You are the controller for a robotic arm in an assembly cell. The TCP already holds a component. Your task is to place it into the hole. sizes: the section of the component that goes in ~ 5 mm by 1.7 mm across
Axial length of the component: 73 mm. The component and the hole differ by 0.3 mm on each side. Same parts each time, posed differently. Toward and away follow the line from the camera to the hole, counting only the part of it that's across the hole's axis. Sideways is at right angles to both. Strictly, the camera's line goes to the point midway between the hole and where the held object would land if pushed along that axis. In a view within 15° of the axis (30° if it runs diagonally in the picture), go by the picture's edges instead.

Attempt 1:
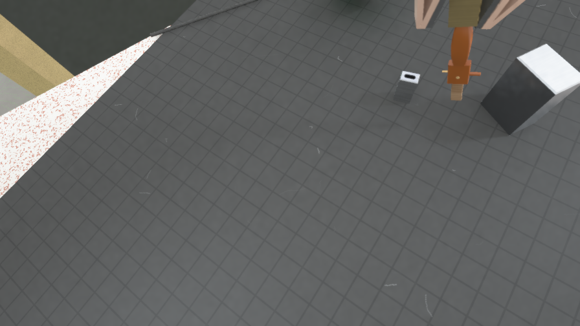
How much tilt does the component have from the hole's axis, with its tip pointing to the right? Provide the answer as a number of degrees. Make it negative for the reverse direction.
16
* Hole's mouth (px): [409, 76]
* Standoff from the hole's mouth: 2 mm

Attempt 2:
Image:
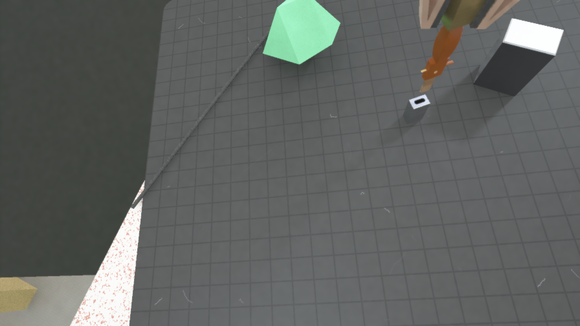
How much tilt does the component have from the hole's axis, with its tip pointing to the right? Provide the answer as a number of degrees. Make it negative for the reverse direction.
0
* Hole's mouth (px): [419, 101]
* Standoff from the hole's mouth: 11 mm

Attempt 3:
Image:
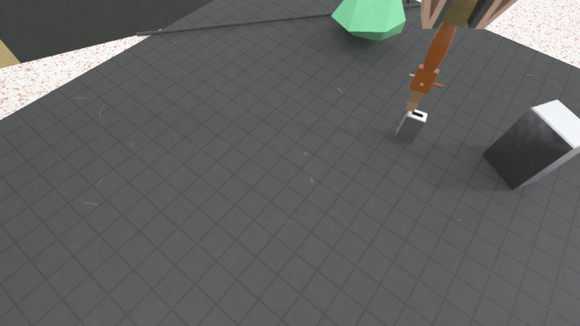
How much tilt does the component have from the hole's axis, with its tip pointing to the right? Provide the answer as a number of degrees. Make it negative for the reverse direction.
3
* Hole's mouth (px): [417, 114]
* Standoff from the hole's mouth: 1 mm

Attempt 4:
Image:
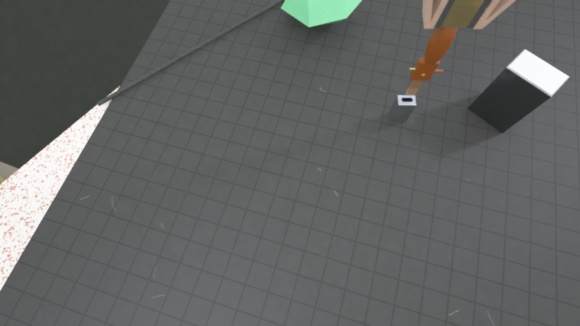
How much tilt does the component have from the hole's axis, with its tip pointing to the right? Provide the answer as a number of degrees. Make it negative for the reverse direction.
0
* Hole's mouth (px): [407, 99]
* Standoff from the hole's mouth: 5 mm

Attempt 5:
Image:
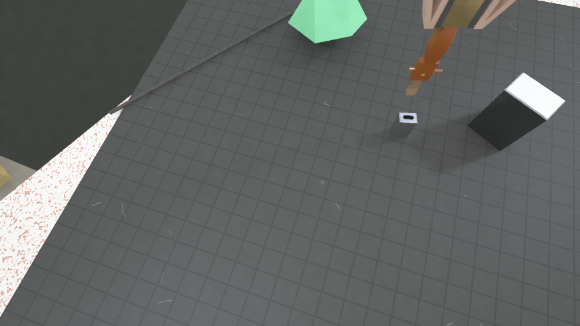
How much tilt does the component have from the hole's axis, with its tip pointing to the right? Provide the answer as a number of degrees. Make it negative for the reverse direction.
0
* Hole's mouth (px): [408, 117]
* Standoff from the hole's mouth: 14 mm

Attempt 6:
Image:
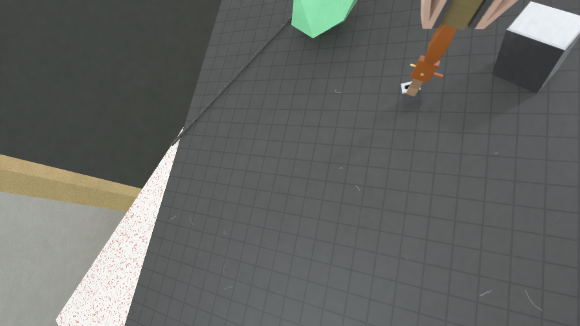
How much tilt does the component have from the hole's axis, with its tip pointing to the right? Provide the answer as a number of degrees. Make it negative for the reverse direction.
-21
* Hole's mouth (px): [410, 86]
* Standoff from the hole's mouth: 4 mm

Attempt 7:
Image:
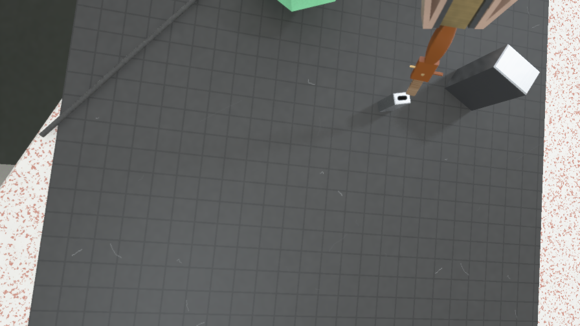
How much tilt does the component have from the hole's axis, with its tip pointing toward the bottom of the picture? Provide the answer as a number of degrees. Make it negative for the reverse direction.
22
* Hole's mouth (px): [402, 97]
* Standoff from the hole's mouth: 8 mm

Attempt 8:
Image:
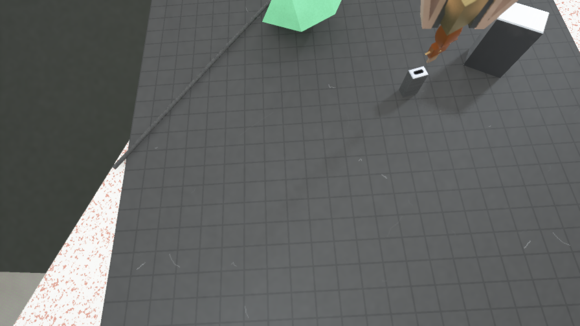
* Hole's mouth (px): [418, 72]
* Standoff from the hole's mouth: 14 mm
